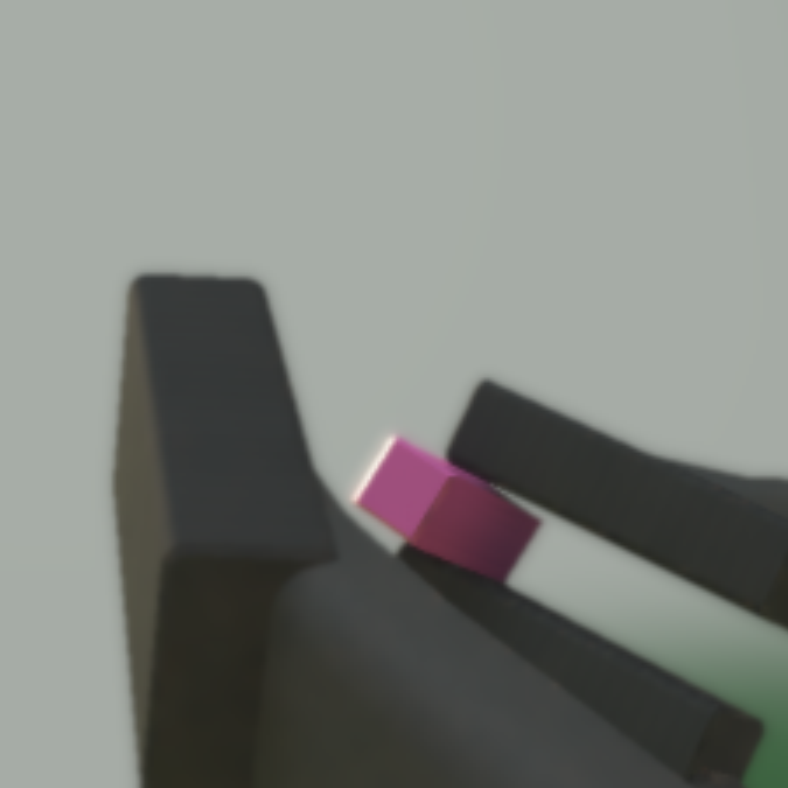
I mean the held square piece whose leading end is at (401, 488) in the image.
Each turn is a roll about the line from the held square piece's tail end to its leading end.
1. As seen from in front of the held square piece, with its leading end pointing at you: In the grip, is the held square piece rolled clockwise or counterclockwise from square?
Clockwise
